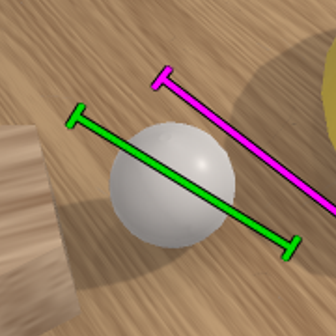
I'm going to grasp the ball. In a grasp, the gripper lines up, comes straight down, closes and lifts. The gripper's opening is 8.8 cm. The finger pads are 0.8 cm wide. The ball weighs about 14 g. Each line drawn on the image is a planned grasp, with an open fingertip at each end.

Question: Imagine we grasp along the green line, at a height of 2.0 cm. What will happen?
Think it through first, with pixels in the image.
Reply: Open fingertips: (75, 115) and (291, 248)
Way in: clear.
The fingers overlap it by 1.5 cm from their tips.
Width at the pads: 3.4 cm
Once gripped, the pads press on it about 10° from head-on.
Weight: about 14 g
Center of mass: (172, 185), 0.1 cm horizontally from the middle of where it's gripped
The pads can hold that.
Answer: It's held firmly, and lifts cleanly.
